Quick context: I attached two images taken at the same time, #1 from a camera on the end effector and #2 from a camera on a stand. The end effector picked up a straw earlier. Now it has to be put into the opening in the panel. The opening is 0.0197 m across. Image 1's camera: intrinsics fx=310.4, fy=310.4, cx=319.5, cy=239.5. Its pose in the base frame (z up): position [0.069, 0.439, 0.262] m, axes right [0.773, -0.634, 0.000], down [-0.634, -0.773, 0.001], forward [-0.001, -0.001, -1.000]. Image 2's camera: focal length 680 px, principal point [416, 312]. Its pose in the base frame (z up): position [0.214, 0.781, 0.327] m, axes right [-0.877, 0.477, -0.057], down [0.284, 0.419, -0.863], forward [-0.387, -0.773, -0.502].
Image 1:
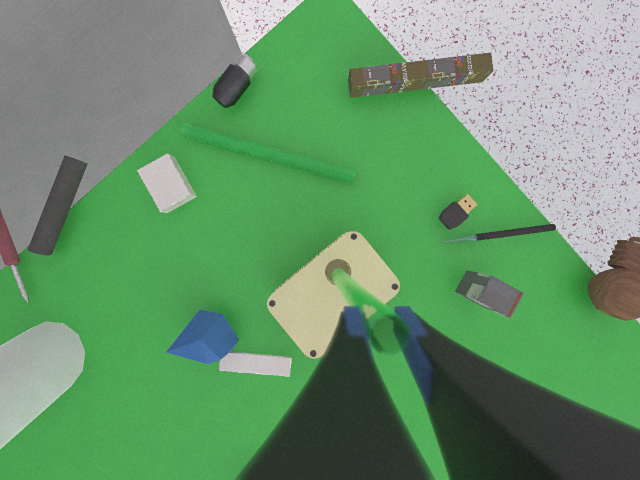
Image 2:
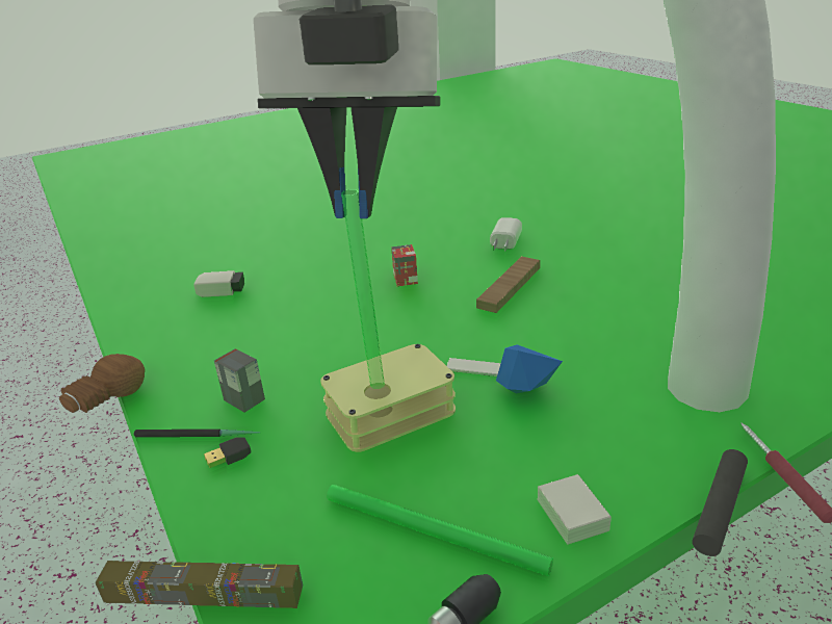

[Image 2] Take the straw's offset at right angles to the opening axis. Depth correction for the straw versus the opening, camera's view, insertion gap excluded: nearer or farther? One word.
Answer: nearer

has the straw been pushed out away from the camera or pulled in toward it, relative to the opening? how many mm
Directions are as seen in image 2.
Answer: pushed out away from the camera, 2 mm

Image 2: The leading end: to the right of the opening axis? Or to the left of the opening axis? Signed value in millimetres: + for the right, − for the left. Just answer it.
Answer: +1
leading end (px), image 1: [338, 275]
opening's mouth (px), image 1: [338, 272]
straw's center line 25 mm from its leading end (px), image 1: [341, 279]
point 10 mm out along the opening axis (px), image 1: [339, 273]
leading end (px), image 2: [377, 384]
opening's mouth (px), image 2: [377, 390]
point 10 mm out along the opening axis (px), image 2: [376, 379]
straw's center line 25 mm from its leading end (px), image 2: [373, 356]
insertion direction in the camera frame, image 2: [0.06, 0.86, 0.50]
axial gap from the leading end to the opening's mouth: 4 mm
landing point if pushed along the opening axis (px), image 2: [378, 389]
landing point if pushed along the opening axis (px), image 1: [338, 275]

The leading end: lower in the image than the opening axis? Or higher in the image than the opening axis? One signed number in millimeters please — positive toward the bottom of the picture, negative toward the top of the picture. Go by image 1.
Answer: +2
